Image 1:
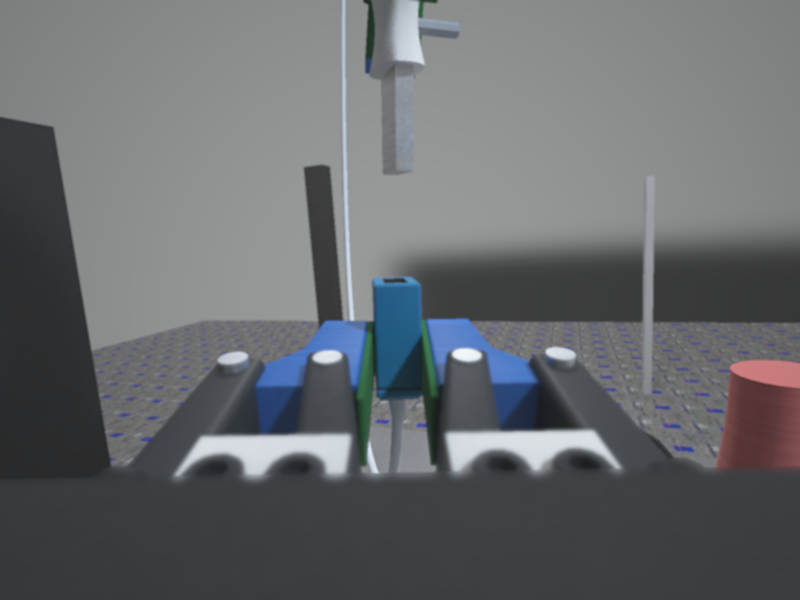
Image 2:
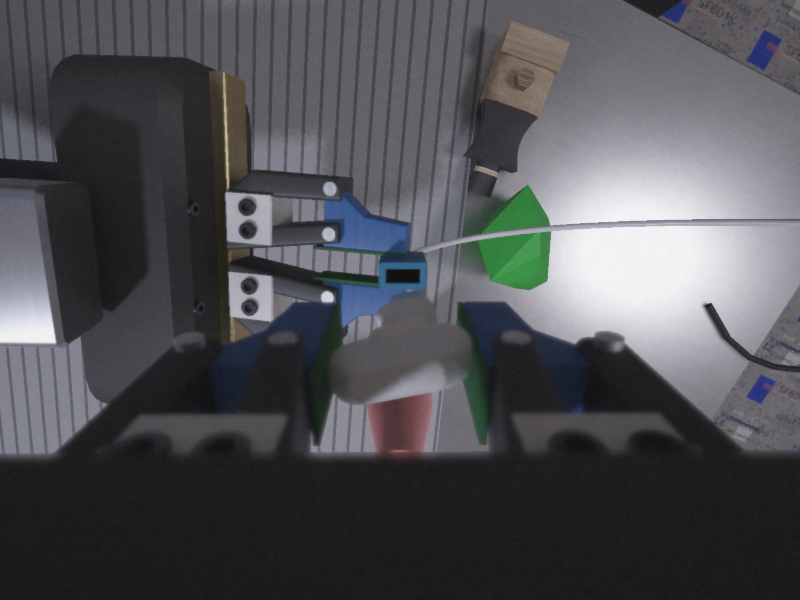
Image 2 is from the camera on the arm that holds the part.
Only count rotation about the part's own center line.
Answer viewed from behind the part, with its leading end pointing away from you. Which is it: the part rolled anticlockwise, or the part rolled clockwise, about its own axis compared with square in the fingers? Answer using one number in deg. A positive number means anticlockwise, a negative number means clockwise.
13
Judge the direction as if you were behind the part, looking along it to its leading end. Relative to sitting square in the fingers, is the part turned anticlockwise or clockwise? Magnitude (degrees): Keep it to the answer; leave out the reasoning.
Anticlockwise, 13 degrees
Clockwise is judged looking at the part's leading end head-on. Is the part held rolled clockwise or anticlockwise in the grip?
Clockwise
